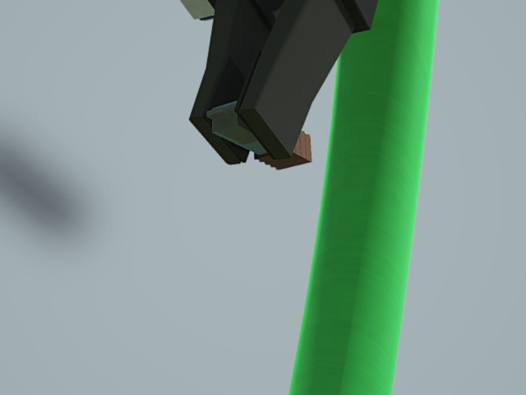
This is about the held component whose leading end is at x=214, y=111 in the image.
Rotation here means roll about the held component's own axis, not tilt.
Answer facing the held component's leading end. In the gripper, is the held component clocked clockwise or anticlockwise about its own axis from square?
Anticlockwise
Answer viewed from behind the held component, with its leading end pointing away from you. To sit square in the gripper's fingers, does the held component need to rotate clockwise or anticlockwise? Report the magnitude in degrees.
Anticlockwise, 7.2 deg
